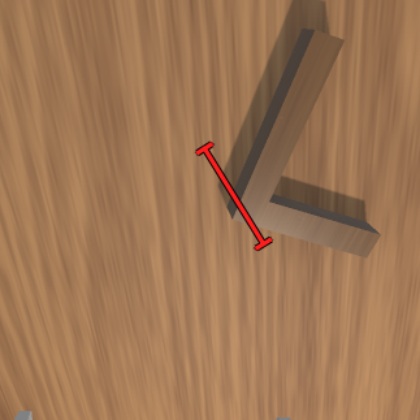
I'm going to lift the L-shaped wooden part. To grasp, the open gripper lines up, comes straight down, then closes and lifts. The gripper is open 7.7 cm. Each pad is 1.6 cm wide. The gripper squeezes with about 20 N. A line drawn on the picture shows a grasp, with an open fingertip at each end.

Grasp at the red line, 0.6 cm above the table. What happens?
It slips out as the fingers close.
